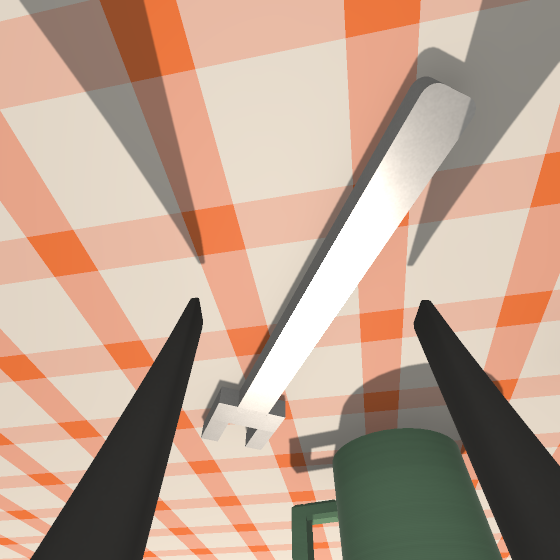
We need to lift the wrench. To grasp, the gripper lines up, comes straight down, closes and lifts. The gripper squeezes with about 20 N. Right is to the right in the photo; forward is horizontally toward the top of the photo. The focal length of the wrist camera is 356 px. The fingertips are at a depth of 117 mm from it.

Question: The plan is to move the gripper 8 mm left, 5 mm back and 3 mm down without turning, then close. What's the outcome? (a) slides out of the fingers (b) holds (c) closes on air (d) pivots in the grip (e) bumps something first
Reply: c
